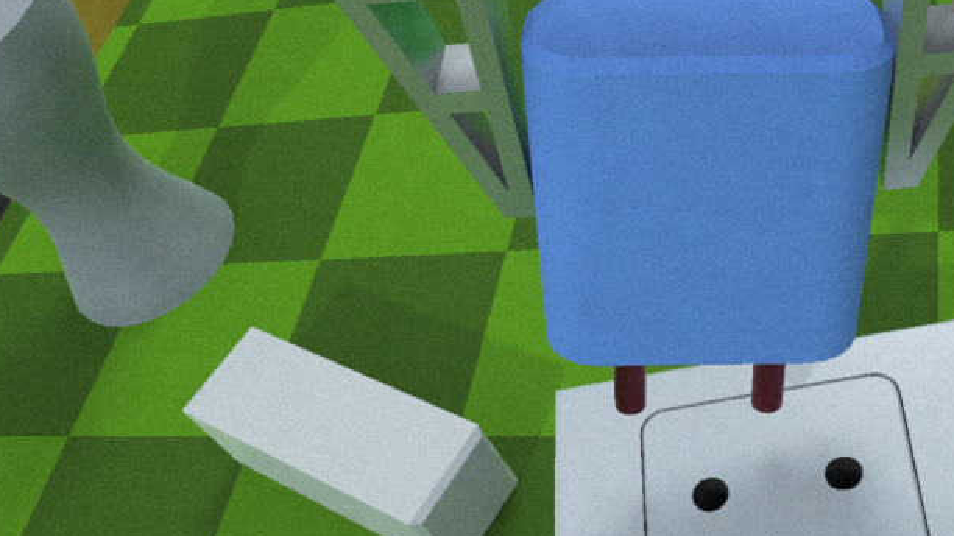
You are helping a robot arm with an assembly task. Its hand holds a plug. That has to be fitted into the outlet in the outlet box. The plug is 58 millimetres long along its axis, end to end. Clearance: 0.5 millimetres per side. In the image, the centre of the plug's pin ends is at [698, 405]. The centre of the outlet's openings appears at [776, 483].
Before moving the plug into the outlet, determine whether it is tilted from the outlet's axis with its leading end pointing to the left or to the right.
Left
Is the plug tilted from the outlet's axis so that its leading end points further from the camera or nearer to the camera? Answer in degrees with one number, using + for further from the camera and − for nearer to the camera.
-10
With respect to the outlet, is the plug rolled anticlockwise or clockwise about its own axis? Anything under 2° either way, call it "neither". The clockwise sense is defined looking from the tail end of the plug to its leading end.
neither
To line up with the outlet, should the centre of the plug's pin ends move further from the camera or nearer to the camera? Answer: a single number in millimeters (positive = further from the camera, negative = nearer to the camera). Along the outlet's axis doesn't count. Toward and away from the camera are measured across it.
-10.8
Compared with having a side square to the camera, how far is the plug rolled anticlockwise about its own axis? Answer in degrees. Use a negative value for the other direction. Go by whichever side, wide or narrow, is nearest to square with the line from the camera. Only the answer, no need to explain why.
+3
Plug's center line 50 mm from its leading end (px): [705, 88]
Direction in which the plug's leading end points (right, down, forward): [0.00, 0.77, 0.64]
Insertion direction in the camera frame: [0.23, 0.58, 0.78]
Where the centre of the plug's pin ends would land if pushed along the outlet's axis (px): [712, 438]
